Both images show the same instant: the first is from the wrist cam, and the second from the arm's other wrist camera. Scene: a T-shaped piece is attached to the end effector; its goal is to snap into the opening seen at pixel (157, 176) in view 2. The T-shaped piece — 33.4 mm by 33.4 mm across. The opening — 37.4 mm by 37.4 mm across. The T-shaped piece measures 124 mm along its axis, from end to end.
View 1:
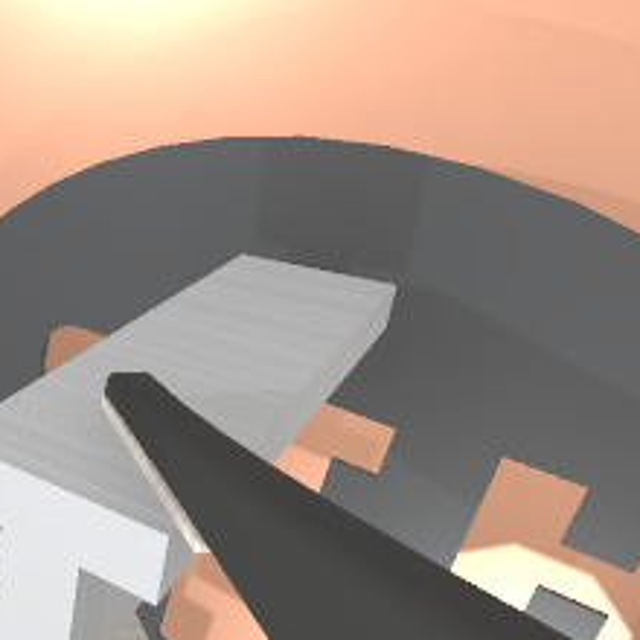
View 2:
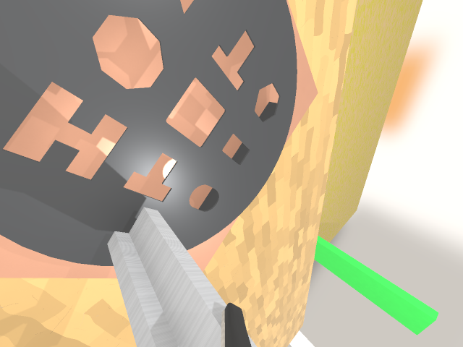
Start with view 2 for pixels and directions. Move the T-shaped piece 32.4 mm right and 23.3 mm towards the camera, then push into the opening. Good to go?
Not yet. Tilt the T-shaped piece's tail end 2° away from the camera, pivoting on its tip. Twist it 4° clockwise, as seen from its tail end. Then make that move, and guide it straight in.
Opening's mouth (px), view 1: (294, 458)
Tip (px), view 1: (300, 332)
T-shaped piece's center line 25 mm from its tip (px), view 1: (267, 364)
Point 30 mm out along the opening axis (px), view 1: (252, 502)
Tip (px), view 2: (140, 227)
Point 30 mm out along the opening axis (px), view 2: (173, 192)
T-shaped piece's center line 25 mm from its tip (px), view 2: (150, 247)
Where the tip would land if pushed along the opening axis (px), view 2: (135, 218)
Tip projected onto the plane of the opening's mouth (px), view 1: (316, 320)
